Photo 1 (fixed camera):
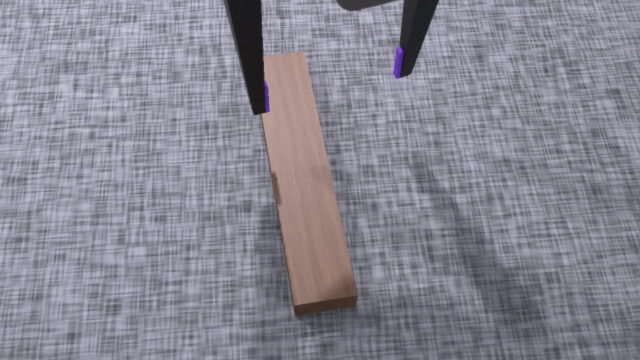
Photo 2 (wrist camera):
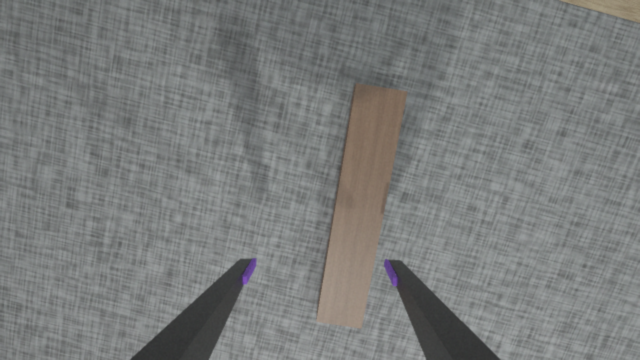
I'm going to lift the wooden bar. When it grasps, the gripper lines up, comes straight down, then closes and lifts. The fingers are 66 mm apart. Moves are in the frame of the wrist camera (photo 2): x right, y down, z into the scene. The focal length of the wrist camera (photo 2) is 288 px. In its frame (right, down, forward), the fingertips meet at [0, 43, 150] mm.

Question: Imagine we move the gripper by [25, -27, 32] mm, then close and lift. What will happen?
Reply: It's held firmly, and lifts cleanly.

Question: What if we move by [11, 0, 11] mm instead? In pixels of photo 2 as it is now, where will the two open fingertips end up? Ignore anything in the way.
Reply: [279, 255] and [398, 257]

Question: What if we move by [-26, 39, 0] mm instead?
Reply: [206, 335] and [333, 337]

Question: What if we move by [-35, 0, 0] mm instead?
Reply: [189, 261] and [316, 262]

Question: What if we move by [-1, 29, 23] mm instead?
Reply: [263, 299] and [373, 300]
